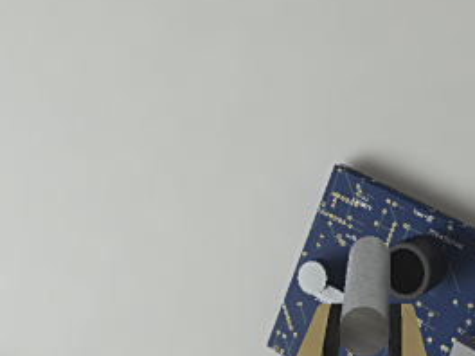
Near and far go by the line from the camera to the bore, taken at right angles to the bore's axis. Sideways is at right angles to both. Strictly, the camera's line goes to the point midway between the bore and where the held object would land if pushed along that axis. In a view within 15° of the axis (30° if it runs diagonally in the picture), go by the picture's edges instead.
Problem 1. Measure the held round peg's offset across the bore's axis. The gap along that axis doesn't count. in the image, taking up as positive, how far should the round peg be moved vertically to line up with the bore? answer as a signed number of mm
-5.6 mm
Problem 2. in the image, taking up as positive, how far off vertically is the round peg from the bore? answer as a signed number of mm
+5.6 mm
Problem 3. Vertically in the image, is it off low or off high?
High
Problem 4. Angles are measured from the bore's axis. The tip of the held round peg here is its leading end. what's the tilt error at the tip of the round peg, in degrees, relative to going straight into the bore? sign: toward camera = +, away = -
-12°
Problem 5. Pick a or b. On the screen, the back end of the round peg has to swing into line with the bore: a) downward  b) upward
b
